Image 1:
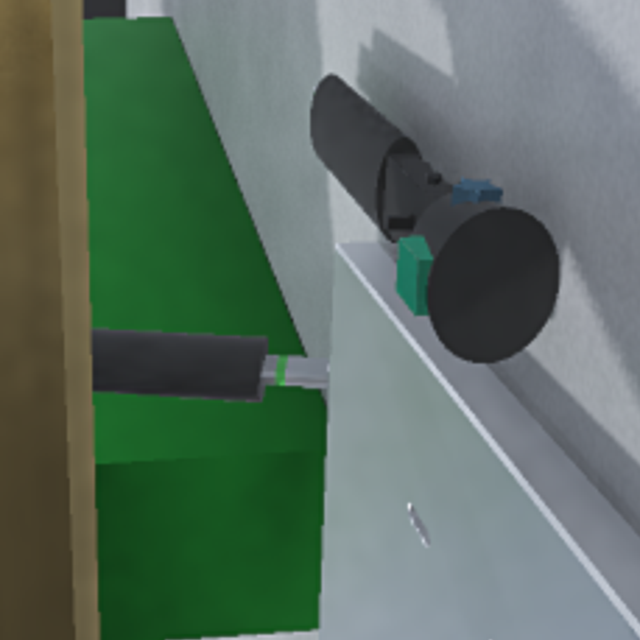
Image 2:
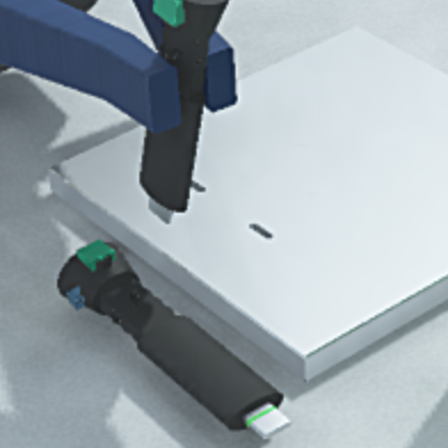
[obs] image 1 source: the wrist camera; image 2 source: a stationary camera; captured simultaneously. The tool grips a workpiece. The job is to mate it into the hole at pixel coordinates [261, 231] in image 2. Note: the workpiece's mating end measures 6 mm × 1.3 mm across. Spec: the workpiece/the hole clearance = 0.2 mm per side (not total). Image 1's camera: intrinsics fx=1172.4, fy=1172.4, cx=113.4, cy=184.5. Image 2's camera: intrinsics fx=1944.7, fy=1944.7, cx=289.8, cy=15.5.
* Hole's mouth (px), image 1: [418, 525]
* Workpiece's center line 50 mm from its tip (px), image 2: [188, 21]
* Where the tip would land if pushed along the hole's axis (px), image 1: [446, 366]
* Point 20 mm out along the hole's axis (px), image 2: [255, 146]
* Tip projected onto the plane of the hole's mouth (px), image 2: [164, 264]
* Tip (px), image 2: [159, 215]
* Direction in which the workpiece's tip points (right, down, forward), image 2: [-0.14, 0.74, 0.66]
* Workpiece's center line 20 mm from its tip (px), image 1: [123, 360]

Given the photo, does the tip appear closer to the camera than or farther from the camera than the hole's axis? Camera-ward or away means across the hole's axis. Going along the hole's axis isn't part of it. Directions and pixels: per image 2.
Closer

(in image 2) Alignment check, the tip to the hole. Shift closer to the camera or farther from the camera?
Farther

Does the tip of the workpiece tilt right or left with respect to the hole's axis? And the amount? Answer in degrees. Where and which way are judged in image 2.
Left, 10 deg

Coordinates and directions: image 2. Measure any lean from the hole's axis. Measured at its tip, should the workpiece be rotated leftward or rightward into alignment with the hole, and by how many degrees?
Rightward, 10°

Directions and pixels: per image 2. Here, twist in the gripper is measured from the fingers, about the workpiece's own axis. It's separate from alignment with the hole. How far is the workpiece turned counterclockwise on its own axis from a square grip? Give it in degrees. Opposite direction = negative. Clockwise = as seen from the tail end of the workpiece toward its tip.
15

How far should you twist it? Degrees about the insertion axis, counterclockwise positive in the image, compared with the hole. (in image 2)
-8

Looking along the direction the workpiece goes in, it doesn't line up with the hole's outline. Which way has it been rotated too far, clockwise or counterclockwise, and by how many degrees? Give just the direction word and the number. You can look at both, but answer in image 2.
counterclockwise 8
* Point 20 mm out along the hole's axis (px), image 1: [231, 537]
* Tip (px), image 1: [328, 372]

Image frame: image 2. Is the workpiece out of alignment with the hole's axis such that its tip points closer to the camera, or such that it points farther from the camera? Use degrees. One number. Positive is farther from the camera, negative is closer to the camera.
13

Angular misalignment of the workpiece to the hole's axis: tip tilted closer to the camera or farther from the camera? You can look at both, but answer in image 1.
Closer

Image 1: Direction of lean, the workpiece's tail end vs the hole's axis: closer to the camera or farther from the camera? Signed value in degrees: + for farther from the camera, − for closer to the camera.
15
